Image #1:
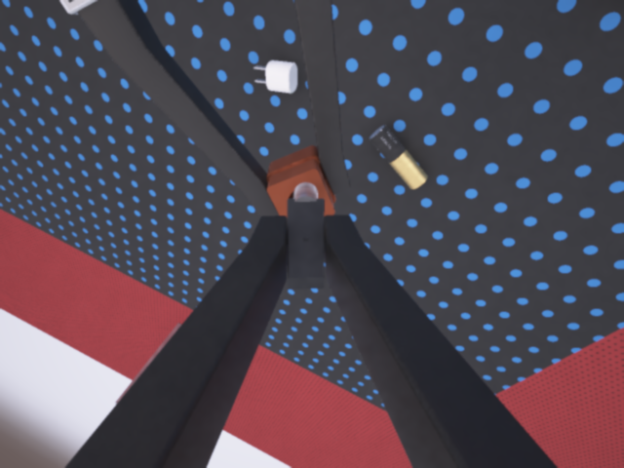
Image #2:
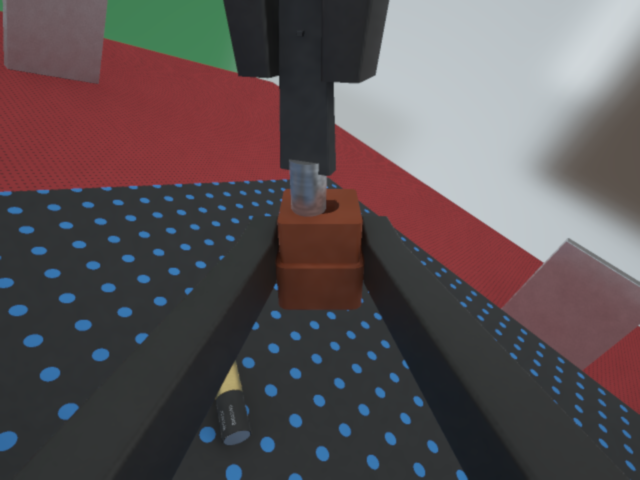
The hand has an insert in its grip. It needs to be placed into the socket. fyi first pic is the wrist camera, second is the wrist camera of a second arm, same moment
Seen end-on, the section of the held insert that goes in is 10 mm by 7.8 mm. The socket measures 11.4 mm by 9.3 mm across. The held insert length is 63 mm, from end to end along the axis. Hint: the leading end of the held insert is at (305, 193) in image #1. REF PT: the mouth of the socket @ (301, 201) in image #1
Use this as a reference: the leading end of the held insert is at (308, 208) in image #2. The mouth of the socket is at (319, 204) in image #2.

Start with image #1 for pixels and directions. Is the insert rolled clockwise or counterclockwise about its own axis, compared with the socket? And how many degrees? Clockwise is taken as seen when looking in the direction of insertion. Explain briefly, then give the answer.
Across its leading end, its midline runs from (294, 193) to (316, 193)
Matched to the socket, that would run from (295, 197) to (316, 189)
So it's rolled about 22° clockwise
So: clockwise, 22 degrees
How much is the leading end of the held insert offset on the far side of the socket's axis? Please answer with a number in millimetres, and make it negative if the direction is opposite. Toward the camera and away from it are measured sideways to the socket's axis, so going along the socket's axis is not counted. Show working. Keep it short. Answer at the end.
Image #1: leading end at (305, 193), socket at (301, 201)
Image #2: leading end at (308, 208), socket at (319, 204)
Let g be the gap along the axis, d the offset away from image #1's camera, and s the offset to the right in image #1
s ≈ 1.8 mm
In image #1 it looks -3.5 mm out along the axis: 0.42 g + 0.91 d - 0.01 s = -3.5
In image #2 it looks -1.1 mm out along the axis: 0.9 g + 0.41 d + 0.17 s = -1.1
Solving: g = 0.2 mm, d = -3.9 mm
So: -3.9
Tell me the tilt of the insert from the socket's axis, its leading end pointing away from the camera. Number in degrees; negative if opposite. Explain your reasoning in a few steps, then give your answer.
Leading end at (305, 193)
50 mm back along its center line: (305, 257)
If it were straight, that would be at (306, 259)
The difference has a component of 2.1 px closer to the camera
At about 2.77 px/mm, that's 2.1 / 2.77 = 0.8 mm
Its rear end leans asin(0.8 / 50) = 1° that way, so its leading end points farther from the camera
So: +1
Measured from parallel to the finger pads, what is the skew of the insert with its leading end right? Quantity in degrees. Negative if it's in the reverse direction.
0
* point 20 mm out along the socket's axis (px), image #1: (301, 223)
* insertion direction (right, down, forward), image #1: [-0.02, -0.50, 0.87]
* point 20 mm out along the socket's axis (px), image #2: (319, 136)
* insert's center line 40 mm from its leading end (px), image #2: (305, 52)
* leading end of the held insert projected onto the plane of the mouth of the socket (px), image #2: (308, 209)
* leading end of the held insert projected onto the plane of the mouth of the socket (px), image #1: (305, 192)
